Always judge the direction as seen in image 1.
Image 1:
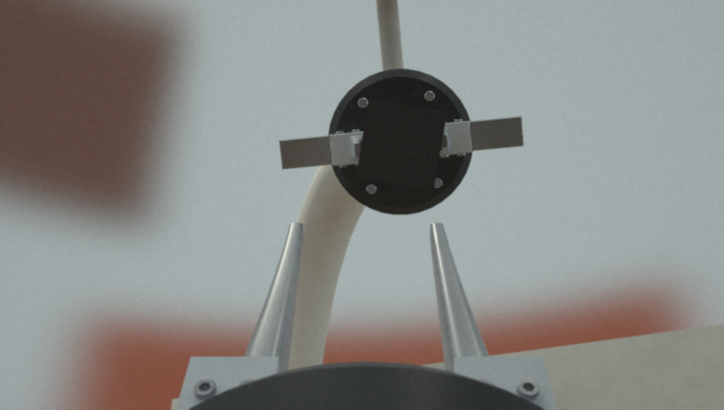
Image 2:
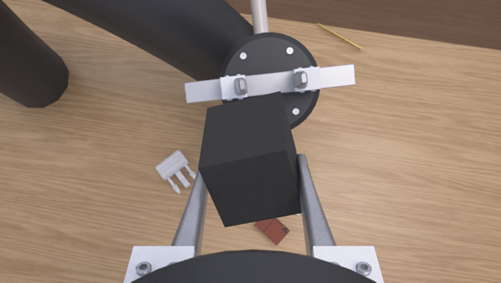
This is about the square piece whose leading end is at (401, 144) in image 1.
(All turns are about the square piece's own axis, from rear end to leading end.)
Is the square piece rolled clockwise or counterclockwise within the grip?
Clockwise
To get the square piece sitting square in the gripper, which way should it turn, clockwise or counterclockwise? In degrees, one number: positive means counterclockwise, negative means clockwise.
15.0
